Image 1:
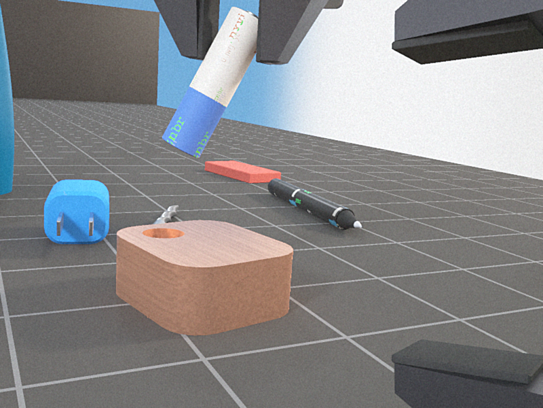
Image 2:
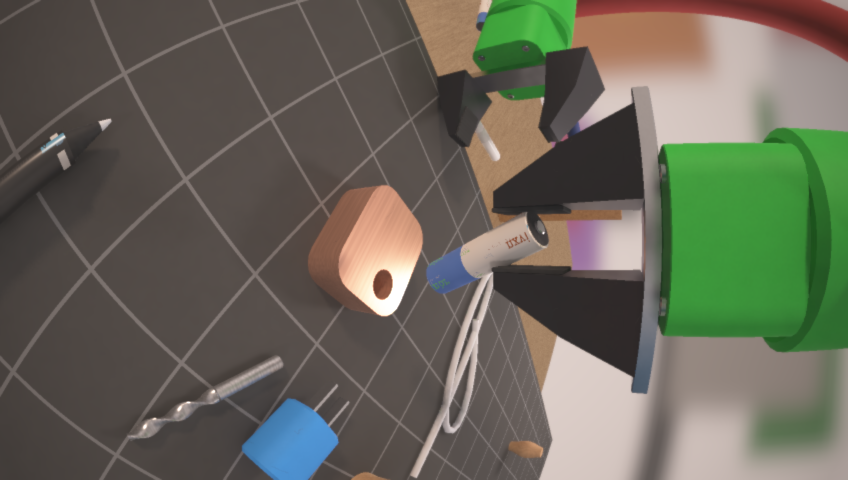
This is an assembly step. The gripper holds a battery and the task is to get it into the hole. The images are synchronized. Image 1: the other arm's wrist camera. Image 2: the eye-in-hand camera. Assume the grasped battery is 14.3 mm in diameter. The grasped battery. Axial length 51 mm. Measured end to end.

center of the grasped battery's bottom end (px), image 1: (180,148)
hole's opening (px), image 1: (163,233)
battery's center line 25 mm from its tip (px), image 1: (215,83)
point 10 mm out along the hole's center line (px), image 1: (164,205)
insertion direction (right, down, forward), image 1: [-0.06, 0.98, 0.19]
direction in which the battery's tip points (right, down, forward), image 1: [-0.49, 0.87, 0.09]
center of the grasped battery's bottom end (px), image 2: (438,277)
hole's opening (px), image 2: (383,284)
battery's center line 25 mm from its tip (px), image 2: (483,255)
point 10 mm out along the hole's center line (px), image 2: (399,286)
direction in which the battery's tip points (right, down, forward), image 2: [-0.64, 0.40, 0.66]
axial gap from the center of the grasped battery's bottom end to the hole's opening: 30.6 mm
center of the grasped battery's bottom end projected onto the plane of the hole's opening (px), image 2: (383,273)
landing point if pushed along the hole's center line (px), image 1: (177,235)
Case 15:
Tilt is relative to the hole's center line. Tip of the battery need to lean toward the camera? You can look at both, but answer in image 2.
Yes
